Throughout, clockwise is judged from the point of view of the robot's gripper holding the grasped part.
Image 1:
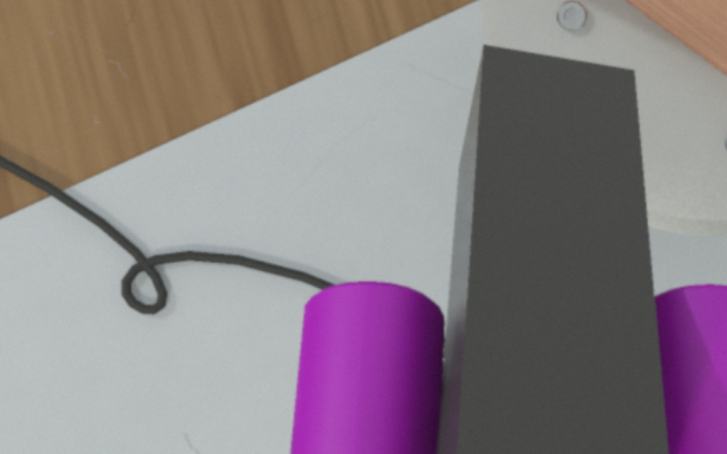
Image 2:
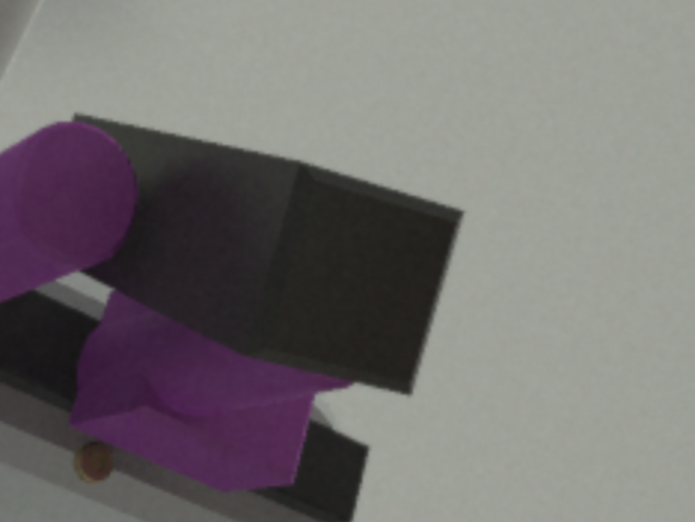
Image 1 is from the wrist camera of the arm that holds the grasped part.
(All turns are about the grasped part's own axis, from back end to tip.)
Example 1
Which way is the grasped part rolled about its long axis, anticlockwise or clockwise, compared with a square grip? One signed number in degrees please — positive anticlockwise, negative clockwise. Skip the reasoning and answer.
-10.8

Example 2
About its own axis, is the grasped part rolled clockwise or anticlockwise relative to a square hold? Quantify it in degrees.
clockwise, 10.8°
